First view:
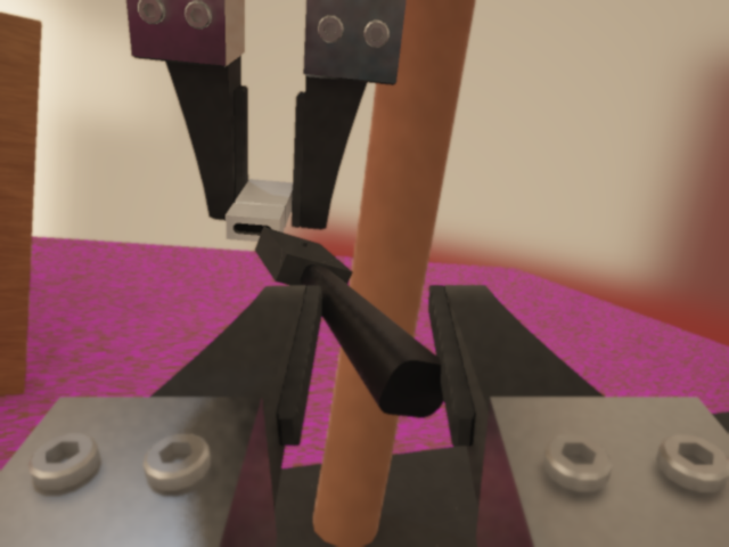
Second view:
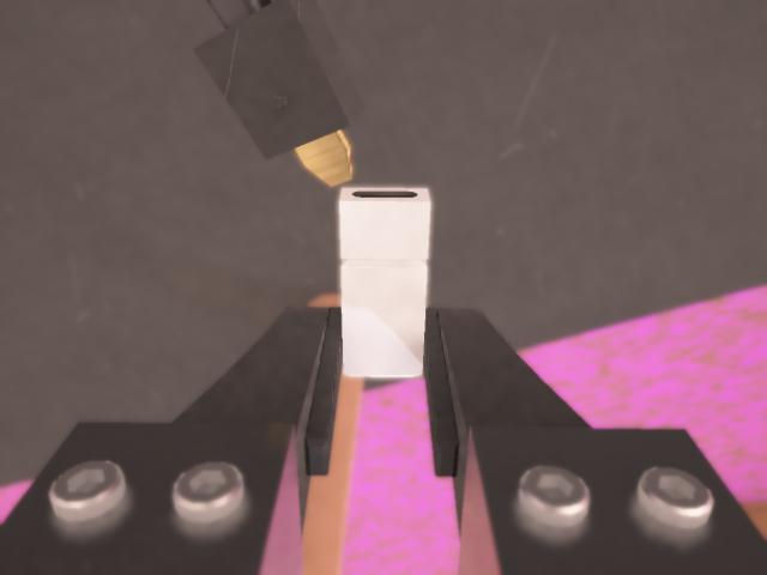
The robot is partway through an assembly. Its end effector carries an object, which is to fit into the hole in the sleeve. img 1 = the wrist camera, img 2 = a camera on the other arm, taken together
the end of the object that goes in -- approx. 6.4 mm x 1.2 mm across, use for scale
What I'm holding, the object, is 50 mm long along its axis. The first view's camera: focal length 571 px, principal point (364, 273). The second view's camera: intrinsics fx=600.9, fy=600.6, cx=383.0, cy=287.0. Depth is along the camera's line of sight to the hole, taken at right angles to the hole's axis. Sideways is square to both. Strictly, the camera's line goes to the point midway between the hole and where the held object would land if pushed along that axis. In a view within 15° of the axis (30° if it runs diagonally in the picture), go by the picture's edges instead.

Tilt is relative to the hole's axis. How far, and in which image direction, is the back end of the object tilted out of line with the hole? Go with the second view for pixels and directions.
27° to the left

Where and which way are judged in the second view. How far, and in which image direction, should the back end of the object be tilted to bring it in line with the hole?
27° to the right

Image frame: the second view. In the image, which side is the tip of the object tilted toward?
Right

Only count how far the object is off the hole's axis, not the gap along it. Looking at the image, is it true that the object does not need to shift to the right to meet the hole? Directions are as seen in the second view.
No

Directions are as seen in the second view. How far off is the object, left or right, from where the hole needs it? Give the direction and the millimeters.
5 mm left
